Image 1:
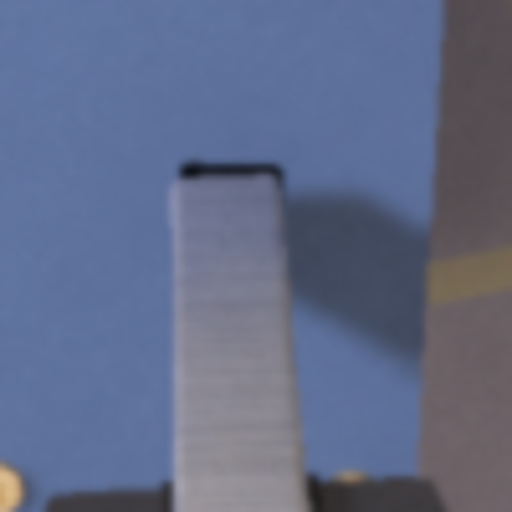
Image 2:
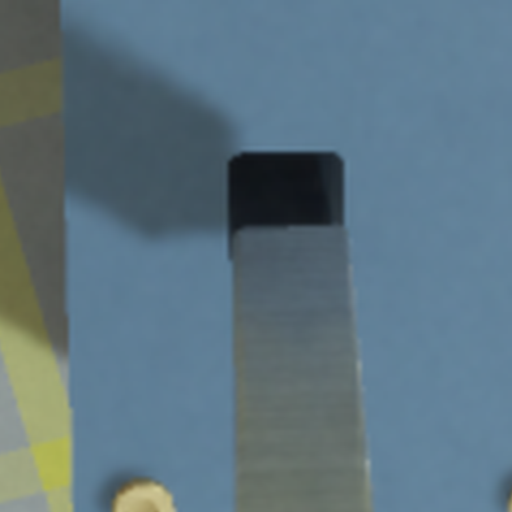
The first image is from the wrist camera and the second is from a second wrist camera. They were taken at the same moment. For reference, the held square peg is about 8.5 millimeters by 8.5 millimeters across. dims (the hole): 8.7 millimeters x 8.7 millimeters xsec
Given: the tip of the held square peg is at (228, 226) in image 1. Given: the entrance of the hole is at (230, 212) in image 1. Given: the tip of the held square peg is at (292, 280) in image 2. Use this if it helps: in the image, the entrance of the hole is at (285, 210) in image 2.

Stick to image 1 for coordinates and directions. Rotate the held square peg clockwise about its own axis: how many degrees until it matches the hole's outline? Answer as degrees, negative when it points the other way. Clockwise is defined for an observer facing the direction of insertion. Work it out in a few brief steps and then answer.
Across its tip, its midline runs from (174, 228) to (281, 223)
Matched to the hole, that would run from (174, 225) to (281, 226)
So it's rolled about 3° counterclockwise
Answer: 3

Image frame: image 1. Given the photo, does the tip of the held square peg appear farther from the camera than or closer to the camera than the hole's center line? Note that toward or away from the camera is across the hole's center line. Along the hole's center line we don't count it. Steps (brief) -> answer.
Image 1: tip at (228, 226), hole at (230, 212)
Image 2: tip at (292, 280), hole at (285, 210)
Let g be the gap along the axis, d the offset away from image 1's camera, and s the offset to the right in image 1
s ≈ -0.2 mm
In image 1 it looks 1.1 mm out along the axis: 0.43 g + 0.9 d = 1.1
In image 2 it looks 5.0 mm out along the axis: 0.29 g - 0.93 d - 0.25 s = 5.0
Solving: g = 8.3 mm, d = -2.7 mm
Answer: Closer

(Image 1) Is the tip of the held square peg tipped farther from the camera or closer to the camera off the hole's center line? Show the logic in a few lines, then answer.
If it were straight, the held square peg would be seen about 26° from end-on
It's seen about 21° from end-on
Its back end leans 26 - 21 = 5° closer to the camera, so its tip points farther from the camera
Answer: Farther

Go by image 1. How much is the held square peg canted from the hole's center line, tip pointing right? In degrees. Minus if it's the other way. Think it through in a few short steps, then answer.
Tip at (228, 226)
30 mm back along its center line: (235, 382)
If it were straight, that would be at (216, 410)
The difference has a component of 17.1 px right
At about 13.98 px/mm, that's 17.1 / 13.98 = 1.2 mm
Its back end leans asin(1.2 / 30) = 2° that way, so its tip points left
Answer: -2
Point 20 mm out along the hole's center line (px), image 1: (223, 325)
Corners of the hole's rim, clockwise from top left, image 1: (178, 161), (285, 164), (282, 262), (177, 259)
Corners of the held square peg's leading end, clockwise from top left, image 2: (231, 227), (348, 222), (352, 332), (238, 337)
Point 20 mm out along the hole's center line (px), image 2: (303, 292)
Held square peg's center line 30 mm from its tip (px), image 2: (301, 453)
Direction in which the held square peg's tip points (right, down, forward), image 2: [-0.03, -0.53, 0.85]
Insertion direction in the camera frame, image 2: [-0.08, -0.47, 0.88]
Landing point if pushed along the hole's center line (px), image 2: (286, 246)
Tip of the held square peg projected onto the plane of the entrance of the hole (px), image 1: (230, 181)

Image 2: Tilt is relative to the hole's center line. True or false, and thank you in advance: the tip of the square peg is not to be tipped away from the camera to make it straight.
False

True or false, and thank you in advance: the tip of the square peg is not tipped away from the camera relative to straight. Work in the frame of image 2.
True
